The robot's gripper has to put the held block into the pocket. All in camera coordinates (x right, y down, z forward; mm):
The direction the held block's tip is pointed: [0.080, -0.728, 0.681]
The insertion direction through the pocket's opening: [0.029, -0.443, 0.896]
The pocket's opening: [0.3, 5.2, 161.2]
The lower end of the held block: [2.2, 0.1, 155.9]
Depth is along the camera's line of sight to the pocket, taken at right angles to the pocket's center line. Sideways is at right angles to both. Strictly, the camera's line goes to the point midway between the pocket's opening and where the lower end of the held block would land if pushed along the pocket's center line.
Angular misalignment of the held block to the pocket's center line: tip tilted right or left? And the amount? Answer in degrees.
2° right

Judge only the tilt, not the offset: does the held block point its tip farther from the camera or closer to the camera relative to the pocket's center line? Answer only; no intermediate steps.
Closer

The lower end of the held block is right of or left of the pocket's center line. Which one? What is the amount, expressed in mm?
1.7 mm right

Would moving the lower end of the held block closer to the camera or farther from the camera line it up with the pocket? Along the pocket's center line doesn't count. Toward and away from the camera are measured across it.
Farther
